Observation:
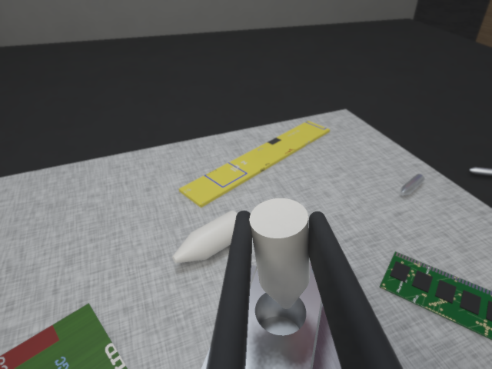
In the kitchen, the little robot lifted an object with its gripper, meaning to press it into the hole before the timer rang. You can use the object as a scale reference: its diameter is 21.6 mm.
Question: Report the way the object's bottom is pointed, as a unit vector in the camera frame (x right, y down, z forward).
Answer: [0.12, 0.80, 0.58]
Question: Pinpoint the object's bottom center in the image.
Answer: (286, 303)
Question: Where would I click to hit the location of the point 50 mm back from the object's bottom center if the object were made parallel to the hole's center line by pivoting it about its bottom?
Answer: (293, 224)
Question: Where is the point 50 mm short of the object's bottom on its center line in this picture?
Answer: (279, 224)
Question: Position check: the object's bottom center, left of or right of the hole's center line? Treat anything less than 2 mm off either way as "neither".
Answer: Right
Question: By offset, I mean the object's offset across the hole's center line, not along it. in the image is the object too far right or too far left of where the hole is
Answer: too far right
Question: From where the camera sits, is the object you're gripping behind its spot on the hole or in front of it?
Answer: In front
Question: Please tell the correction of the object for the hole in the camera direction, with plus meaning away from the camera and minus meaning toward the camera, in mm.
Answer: +2.9 mm
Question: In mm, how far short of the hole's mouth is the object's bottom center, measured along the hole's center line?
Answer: 10.6 mm
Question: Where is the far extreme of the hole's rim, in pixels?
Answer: (282, 289)
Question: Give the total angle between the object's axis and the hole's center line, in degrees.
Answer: 6°
